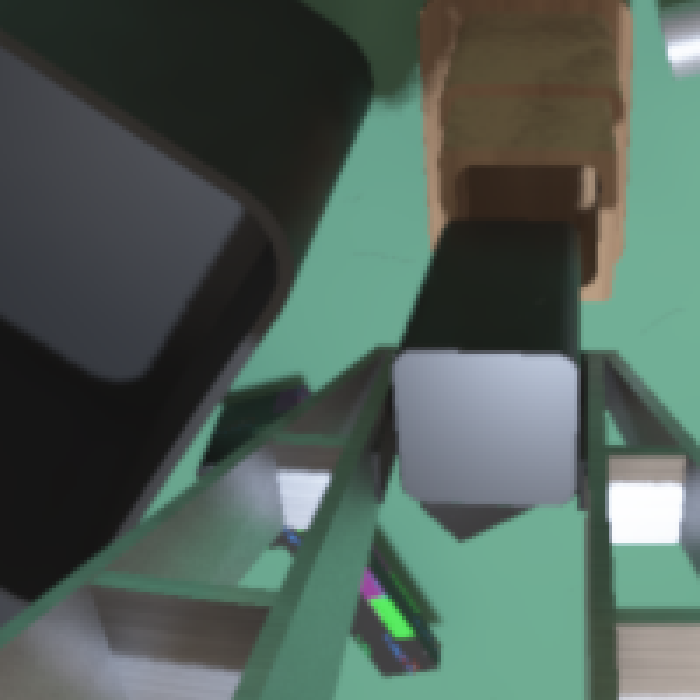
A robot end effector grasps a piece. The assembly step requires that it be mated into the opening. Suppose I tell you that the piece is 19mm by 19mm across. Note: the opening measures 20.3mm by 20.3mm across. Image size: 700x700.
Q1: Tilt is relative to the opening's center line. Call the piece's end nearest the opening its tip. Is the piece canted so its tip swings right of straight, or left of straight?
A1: Right

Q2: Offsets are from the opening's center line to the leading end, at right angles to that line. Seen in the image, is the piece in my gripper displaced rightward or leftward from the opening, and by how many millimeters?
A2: Leftward, 2.0 mm

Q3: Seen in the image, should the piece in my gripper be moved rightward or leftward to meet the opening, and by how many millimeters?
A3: Rightward, 2.0 mm

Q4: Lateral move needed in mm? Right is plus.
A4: 2.0 mm

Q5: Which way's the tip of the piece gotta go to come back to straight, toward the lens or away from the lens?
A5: Toward

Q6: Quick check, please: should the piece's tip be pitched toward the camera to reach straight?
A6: Yes

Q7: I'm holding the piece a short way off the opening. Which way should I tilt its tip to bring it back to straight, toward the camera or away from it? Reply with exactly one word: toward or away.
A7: toward

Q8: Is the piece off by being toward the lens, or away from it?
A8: Away from the lens, 4.3 mm.

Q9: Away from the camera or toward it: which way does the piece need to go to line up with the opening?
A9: toward

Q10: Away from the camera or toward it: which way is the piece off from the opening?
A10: away
